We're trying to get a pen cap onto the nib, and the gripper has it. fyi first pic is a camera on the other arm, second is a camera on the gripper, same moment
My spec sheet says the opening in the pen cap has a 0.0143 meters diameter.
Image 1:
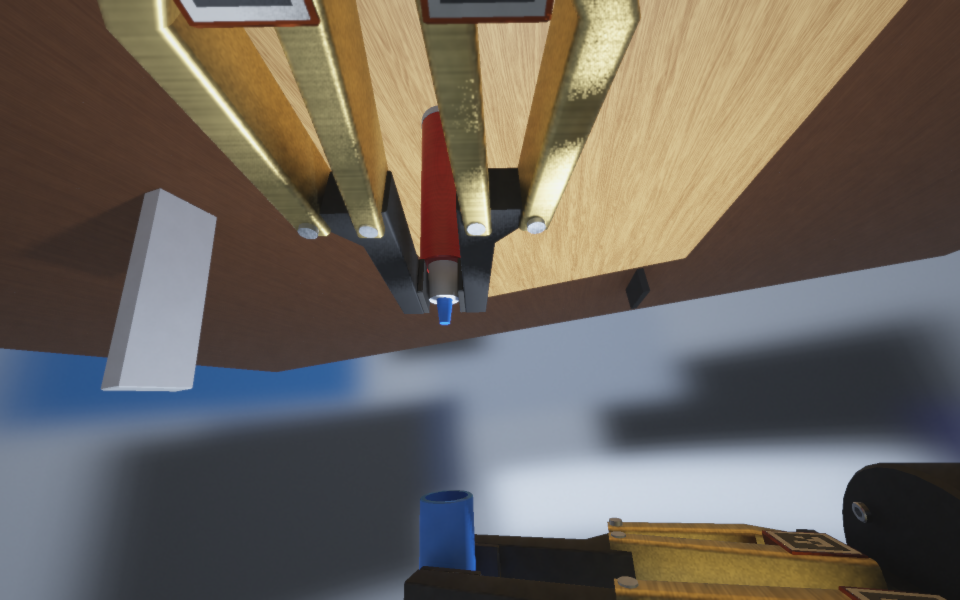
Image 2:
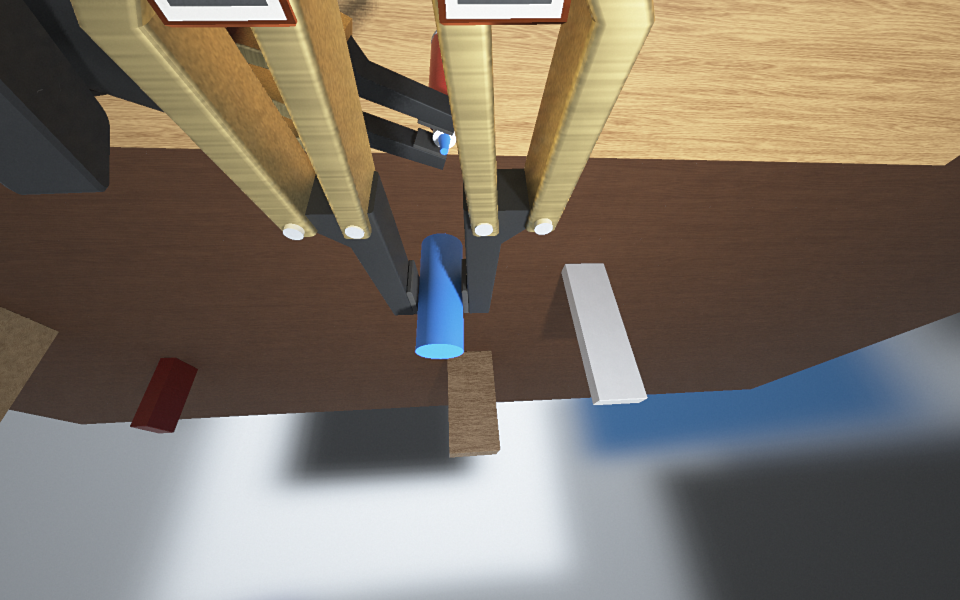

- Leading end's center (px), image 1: (446, 495)
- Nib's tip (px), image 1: (444, 323)
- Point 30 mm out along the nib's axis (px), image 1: (445, 402)
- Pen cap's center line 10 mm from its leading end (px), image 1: (447, 530)
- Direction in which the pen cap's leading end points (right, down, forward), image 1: [-0.05, -0.95, 0.32]
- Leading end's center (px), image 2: (442, 245)
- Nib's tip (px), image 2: (444, 151)
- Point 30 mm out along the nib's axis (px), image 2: (443, 194)
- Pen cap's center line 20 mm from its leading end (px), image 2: (441, 285)
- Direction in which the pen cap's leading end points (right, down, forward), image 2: [-0.03, -0.89, 0.45]
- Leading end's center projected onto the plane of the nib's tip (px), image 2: (444, 151)
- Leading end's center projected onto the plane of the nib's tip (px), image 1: (444, 323)

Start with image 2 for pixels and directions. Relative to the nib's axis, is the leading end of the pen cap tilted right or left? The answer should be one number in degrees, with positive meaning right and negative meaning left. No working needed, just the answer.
0
